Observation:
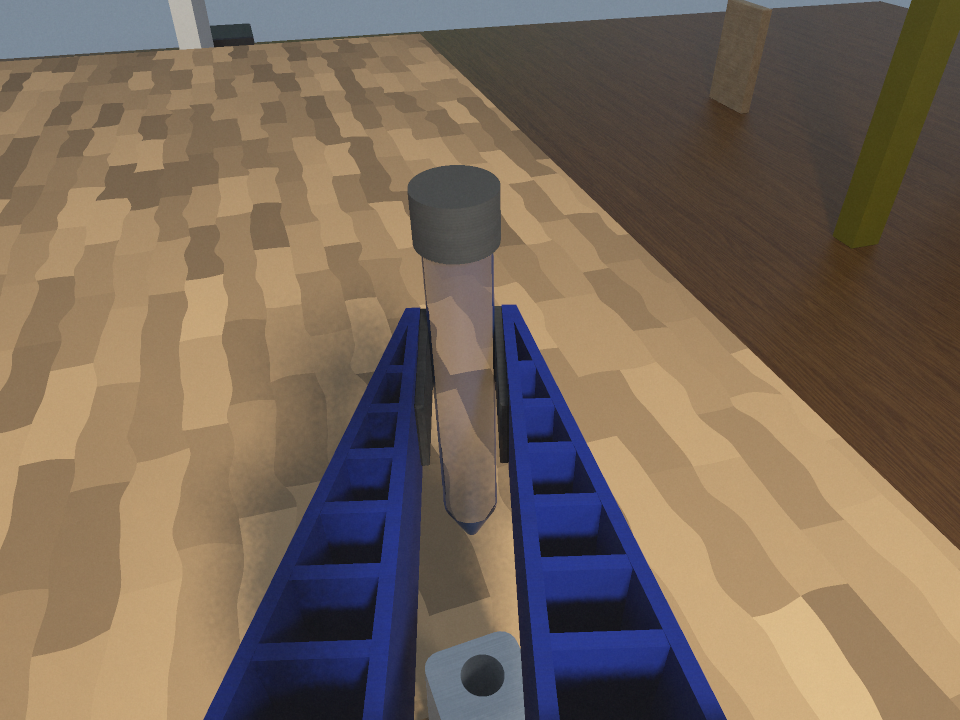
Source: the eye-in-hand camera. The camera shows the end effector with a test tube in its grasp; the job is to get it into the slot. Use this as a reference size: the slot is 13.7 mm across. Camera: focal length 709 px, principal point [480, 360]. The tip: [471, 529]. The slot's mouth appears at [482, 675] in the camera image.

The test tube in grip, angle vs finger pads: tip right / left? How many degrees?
0.0 degrees
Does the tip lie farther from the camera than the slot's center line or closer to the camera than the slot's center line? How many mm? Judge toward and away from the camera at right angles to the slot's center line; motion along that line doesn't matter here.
0.3 mm farther
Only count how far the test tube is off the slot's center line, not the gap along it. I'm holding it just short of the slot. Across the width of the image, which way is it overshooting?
To the left.
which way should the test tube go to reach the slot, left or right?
right
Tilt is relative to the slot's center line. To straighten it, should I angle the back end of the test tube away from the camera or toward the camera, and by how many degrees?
Away from the camera, 3.9 degrees
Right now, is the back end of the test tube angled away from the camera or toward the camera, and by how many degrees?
Toward the camera, 3.9 degrees
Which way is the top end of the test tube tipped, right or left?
It's tipped left.
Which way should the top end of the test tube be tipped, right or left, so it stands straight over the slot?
It should be tipped right.
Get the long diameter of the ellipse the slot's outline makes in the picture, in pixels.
44
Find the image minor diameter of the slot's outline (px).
42
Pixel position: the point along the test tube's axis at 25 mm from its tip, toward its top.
[468, 464]
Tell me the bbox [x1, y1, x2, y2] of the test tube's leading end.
[465, 524, 478, 535]
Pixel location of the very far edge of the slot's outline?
[482, 654]
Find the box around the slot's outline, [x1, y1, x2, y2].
[460, 654, 504, 696]
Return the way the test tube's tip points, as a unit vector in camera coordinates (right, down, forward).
[0.02, 0.76, 0.65]
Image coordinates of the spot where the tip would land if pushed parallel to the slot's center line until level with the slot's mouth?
[472, 674]
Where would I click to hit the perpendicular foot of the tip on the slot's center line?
[484, 530]
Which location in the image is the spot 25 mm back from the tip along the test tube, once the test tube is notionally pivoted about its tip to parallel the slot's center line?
[471, 458]
